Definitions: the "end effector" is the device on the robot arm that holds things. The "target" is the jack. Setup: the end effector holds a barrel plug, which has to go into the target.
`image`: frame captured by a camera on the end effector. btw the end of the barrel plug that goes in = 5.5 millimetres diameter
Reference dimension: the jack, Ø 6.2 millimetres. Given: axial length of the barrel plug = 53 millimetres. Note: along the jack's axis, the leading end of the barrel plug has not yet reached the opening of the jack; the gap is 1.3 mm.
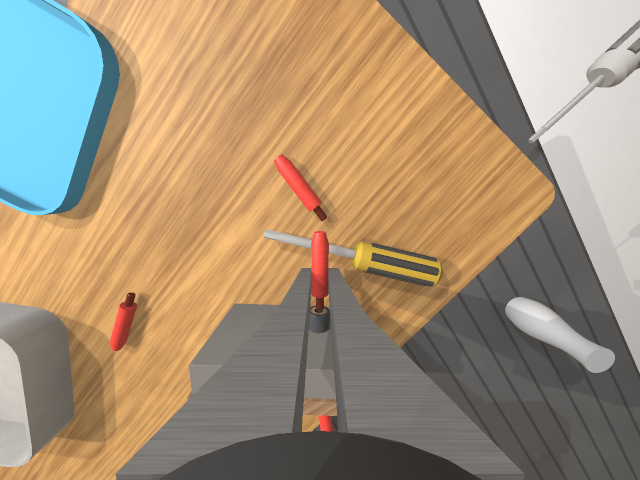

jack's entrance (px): (318, 310)
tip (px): (320, 309)
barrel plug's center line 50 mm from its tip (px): (320, 236)
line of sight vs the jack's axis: 60°
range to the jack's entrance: 16.8 cm
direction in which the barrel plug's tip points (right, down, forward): [0.00, 0.97, 0.23]
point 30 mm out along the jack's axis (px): (320, 268)
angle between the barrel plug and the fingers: 90°
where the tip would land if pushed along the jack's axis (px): (319, 310)
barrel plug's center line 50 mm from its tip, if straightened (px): (322, 236)
